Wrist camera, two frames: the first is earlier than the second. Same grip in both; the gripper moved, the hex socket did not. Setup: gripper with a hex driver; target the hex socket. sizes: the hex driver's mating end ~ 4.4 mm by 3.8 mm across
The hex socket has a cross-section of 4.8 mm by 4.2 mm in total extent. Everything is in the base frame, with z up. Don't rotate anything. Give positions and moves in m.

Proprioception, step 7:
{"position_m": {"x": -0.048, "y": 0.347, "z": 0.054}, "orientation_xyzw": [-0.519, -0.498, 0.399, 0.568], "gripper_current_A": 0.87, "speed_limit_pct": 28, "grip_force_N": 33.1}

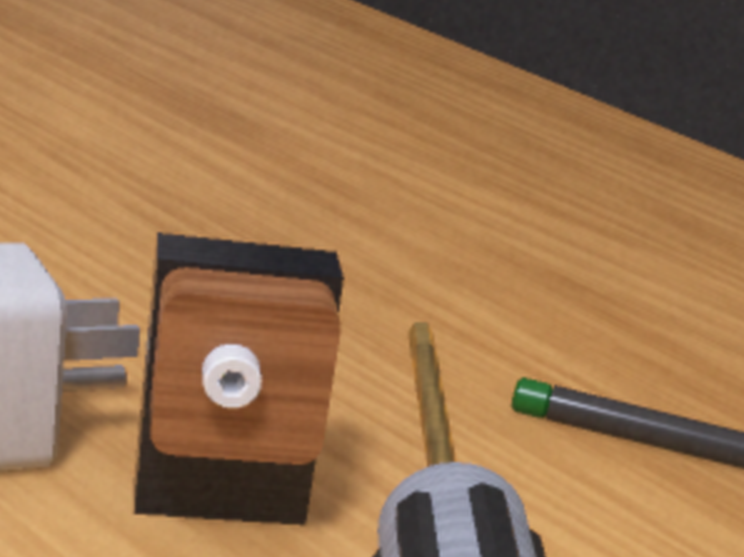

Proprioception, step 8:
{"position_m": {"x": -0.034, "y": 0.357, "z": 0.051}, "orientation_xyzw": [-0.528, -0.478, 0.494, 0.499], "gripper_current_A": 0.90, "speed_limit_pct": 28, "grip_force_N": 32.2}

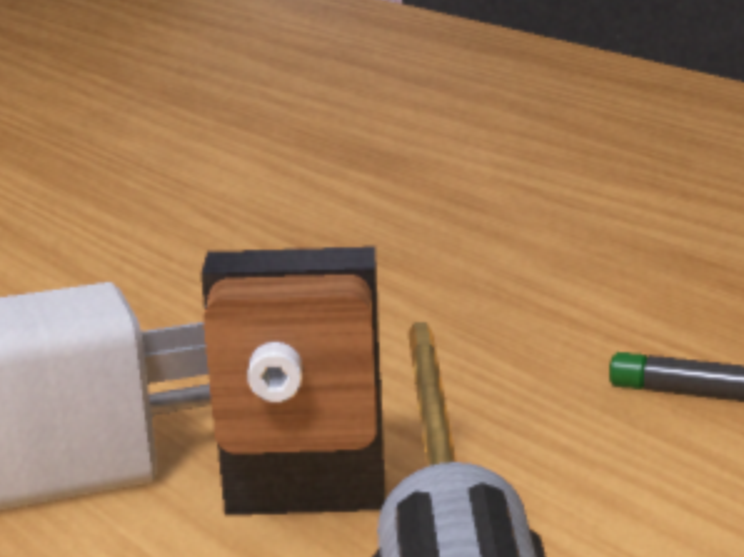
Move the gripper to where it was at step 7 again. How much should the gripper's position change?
{"x": -0.014, "y": -0.010, "z": 0.003}
